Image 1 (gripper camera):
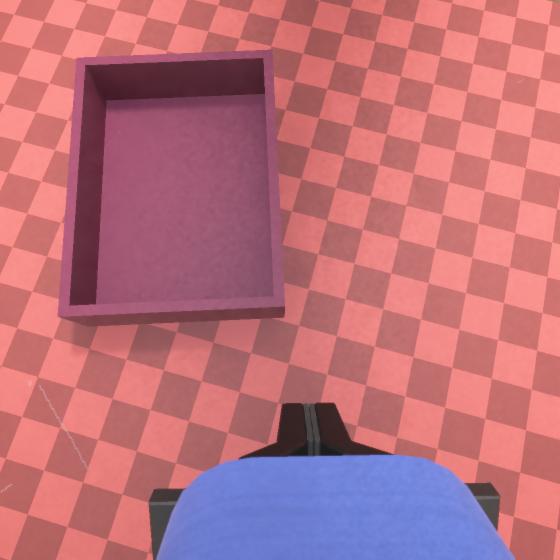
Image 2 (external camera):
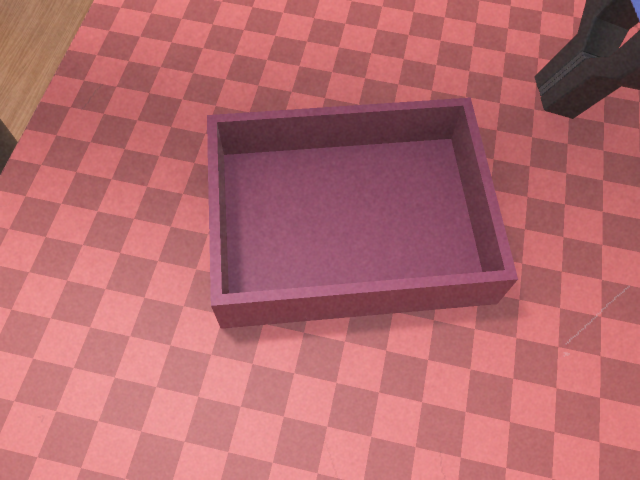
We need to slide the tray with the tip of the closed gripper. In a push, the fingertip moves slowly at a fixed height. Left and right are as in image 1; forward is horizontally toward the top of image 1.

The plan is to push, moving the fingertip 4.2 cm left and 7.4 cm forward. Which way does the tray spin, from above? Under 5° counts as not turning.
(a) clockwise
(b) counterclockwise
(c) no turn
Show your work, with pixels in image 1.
The push goes from [308, 425] to [203, 236].
In image 1, it goes mostly up.
The center of mass is at [182, 192]. Projected to the push's height, it's at [180, 186].
The push's line passes through the center of mass.
Pushing up, through the center of mass, slides it with almost no turn.
Answer: c
